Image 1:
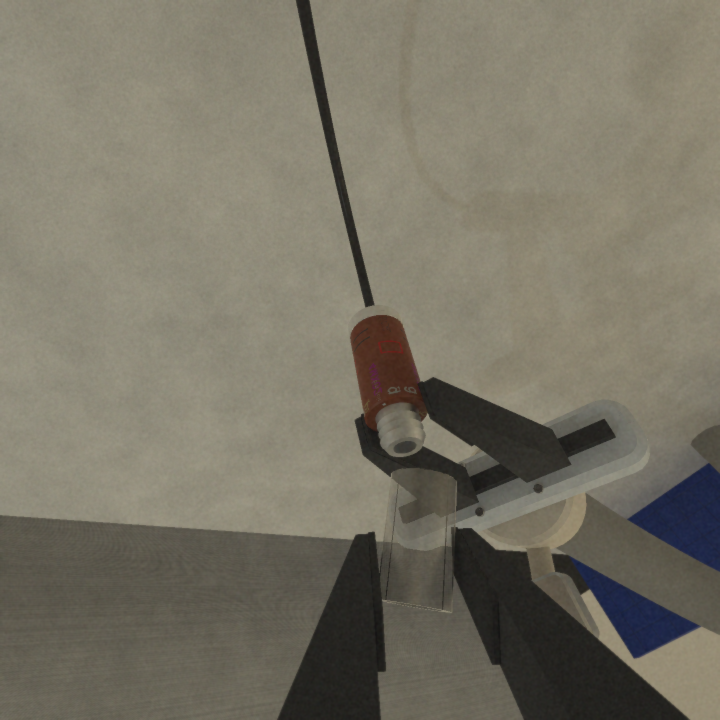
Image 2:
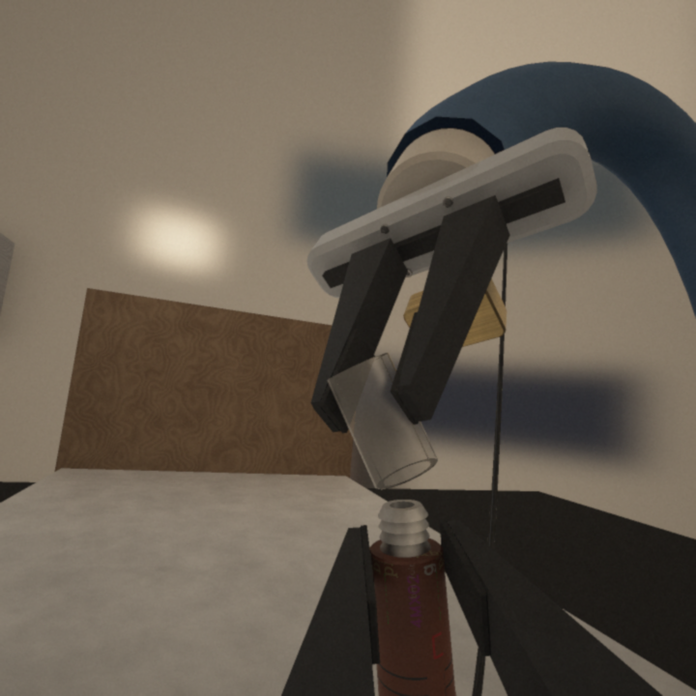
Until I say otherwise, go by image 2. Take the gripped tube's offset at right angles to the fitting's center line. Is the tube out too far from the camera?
No

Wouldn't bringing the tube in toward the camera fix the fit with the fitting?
No

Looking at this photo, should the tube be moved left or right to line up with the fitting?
It should be moved left.

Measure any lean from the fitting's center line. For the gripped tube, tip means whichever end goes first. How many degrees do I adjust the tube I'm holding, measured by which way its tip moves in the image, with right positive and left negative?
-21°

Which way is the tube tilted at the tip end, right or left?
Right
